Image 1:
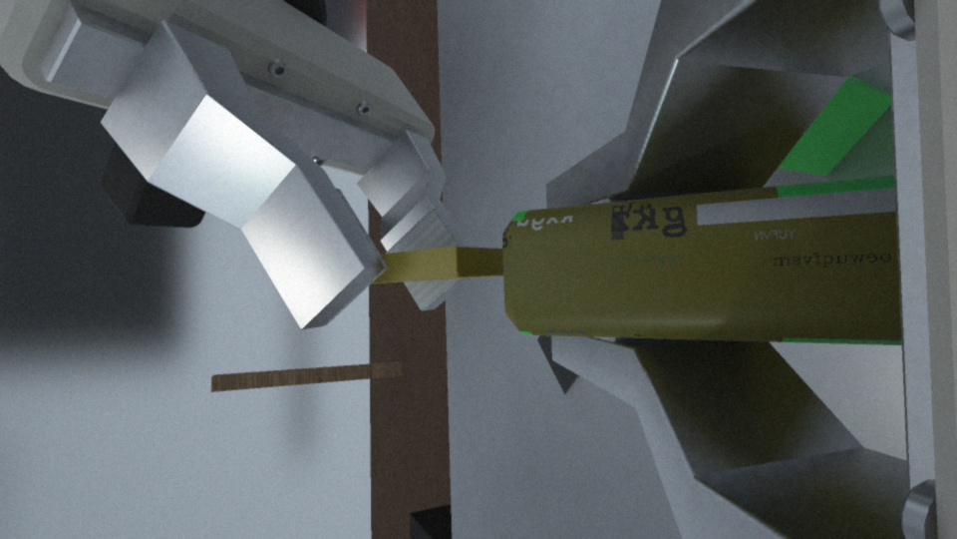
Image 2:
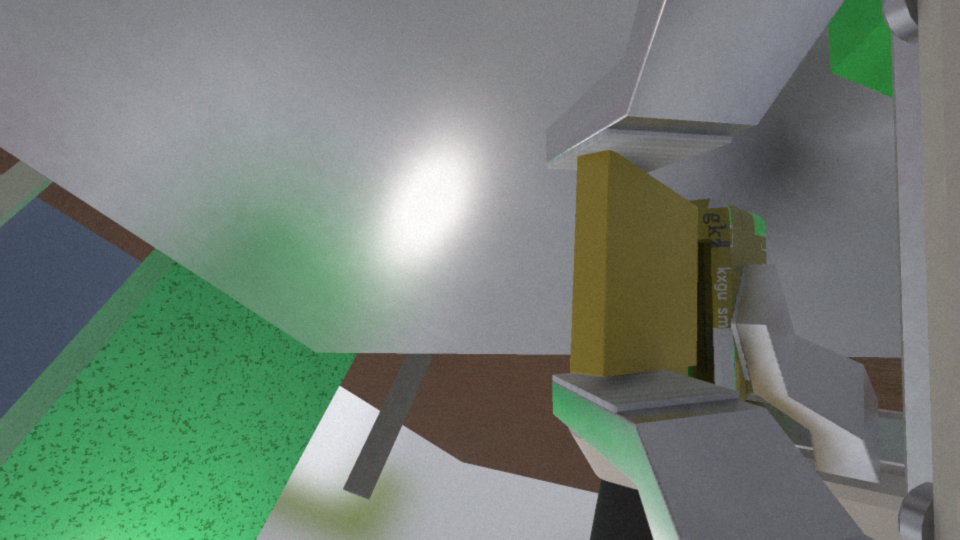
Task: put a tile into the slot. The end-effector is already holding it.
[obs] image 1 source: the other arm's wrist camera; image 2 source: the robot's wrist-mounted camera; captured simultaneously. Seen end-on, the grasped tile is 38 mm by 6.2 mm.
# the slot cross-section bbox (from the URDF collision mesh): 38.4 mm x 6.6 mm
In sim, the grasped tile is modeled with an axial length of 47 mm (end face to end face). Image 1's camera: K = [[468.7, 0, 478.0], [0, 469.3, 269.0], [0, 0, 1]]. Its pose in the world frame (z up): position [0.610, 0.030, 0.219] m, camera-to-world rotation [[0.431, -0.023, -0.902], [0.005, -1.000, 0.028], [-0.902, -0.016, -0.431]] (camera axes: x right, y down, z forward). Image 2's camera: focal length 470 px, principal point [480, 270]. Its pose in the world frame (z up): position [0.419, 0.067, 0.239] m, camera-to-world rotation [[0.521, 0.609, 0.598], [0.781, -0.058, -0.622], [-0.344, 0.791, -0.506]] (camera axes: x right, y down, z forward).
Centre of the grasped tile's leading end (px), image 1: [505, 262]
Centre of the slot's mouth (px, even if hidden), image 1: [554, 261]
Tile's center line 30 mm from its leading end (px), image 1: [407, 269]
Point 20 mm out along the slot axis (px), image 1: [467, 265]
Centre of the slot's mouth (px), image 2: [699, 311]
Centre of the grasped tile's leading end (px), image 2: [683, 284]
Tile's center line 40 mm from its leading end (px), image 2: [609, 265]
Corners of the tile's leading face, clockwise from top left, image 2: [671, 209], [698, 207], [696, 365], [669, 362]
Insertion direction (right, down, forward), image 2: [0.64, -0.01, 0.77]
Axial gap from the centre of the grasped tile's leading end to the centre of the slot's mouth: 14.0 mm
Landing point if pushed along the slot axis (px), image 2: [700, 283]
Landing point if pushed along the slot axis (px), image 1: [564, 259]
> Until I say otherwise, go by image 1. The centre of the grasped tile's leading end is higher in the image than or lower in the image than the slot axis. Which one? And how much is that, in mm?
Higher, 0.3 mm
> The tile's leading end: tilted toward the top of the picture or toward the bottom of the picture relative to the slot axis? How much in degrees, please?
Up, 2°
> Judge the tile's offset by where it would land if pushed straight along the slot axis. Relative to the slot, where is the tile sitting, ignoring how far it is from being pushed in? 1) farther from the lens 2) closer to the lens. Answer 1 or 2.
1
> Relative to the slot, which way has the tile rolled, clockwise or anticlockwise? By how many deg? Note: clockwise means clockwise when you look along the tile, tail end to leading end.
0°
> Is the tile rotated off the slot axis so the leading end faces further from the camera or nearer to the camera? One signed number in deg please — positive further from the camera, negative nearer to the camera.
-7
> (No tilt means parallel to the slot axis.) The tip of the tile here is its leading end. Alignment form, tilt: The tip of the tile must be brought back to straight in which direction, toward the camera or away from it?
The tip must be brought back 7° away from the camera.
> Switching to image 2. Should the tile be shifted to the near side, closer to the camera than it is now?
No
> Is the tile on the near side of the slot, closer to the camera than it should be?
Yes
